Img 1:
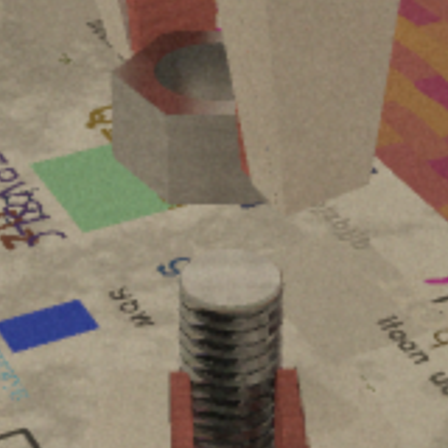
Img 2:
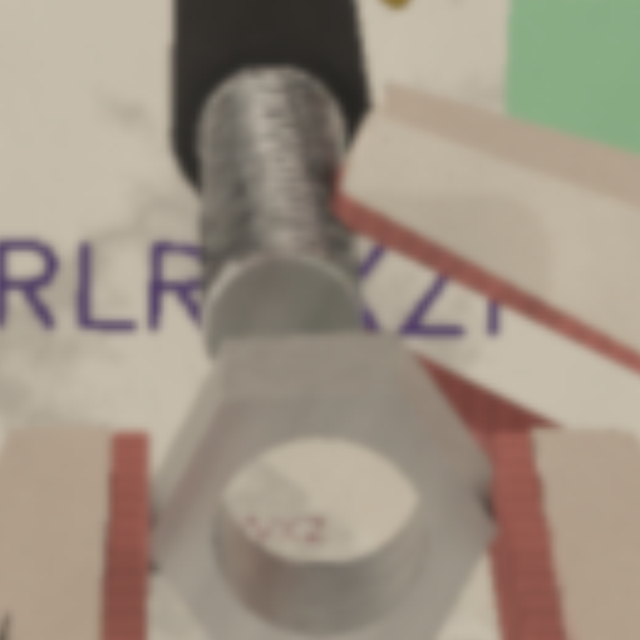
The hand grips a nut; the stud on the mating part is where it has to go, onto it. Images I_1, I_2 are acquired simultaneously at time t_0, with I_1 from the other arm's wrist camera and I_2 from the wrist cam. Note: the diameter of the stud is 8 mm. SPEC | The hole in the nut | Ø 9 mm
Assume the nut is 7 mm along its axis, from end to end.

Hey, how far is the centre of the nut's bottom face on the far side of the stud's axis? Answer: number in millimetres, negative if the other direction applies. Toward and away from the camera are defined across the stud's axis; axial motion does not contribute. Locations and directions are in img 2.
+2
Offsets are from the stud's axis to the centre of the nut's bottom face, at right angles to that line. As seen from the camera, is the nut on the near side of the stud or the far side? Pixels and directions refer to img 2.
far
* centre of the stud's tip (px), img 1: [230, 276]
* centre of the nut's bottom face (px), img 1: [220, 159]
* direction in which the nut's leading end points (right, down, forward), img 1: [-0.01, 0.89, 0.46]
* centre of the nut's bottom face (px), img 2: [320, 469]
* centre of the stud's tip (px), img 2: [283, 329]
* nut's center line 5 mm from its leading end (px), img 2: [320, 519]
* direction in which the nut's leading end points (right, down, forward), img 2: [0.03, -0.25, 0.97]
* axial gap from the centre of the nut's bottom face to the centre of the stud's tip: 11 mm
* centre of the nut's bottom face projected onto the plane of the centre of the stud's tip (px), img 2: [312, 361]
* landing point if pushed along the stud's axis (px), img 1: [220, 292]
